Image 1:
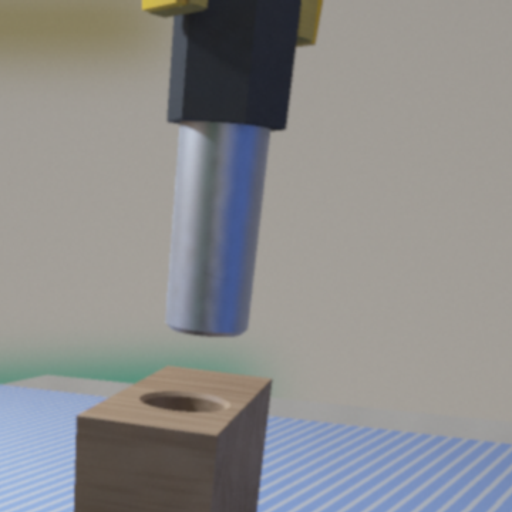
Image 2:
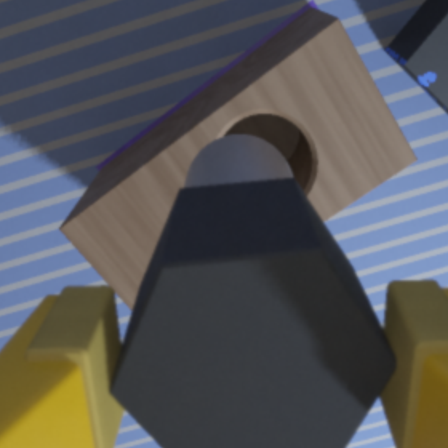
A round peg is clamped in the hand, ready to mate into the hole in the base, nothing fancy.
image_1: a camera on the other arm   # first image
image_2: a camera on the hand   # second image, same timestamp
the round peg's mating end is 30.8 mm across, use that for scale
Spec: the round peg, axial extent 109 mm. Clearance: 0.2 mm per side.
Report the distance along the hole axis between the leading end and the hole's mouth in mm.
26.1 mm
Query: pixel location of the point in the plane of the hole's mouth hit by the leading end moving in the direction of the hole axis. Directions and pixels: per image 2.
[239, 166]
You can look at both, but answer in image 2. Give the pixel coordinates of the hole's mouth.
[264, 165]
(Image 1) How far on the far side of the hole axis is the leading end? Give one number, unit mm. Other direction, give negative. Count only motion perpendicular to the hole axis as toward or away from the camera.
5.4
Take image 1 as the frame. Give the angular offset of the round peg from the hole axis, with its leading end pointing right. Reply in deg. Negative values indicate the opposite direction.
-1
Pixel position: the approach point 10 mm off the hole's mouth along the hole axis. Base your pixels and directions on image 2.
[265, 173]
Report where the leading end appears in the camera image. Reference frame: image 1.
[206, 330]
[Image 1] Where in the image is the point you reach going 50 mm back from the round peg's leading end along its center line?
[219, 184]
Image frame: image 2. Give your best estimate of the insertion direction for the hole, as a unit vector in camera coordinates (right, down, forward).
[-0.03, -0.51, 0.86]
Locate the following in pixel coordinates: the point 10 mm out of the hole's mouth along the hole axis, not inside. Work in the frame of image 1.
[187, 374]
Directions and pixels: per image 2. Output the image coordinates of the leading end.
[239, 189]
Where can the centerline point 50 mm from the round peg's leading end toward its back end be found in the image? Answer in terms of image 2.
[243, 245]
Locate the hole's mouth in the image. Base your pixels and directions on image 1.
[184, 401]
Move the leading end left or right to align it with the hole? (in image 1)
left
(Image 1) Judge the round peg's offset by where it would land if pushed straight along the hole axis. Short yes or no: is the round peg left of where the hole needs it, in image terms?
No
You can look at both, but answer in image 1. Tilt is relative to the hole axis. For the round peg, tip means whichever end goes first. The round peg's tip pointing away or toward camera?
away
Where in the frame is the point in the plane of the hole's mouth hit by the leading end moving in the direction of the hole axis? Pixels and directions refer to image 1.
[200, 399]
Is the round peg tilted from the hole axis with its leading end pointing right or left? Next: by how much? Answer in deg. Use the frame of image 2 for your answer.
left, 1°
